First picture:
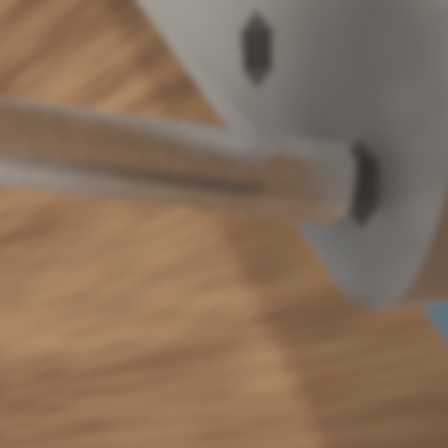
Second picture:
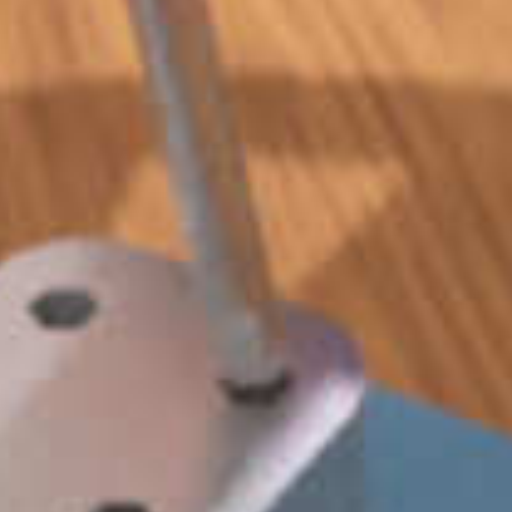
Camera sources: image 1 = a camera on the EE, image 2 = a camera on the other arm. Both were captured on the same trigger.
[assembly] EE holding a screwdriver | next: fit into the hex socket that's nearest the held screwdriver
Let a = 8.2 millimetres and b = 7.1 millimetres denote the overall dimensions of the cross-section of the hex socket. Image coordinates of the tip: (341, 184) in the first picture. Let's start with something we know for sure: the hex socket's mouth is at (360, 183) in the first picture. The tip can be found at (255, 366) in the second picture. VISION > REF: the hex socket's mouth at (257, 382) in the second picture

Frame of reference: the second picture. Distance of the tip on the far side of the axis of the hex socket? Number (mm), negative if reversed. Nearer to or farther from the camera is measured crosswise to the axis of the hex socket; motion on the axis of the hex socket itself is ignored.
0.0

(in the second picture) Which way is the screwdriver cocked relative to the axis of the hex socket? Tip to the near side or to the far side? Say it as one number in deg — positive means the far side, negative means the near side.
0

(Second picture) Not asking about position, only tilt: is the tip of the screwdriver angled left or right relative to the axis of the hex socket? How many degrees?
Right, 9°

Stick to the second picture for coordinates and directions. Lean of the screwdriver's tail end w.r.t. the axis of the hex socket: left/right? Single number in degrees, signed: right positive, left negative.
-9
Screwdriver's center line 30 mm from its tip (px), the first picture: (44, 147)
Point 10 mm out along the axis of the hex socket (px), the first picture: (266, 190)
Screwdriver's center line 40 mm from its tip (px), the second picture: (176, 46)
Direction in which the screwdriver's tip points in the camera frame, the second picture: [0.20, 0.84, 0.50]
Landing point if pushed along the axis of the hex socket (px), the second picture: (256, 382)
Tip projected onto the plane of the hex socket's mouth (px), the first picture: (360, 182)

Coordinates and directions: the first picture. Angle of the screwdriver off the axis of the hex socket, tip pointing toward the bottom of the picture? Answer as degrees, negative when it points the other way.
9

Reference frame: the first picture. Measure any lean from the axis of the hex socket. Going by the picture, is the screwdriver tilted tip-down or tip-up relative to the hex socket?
tip-down
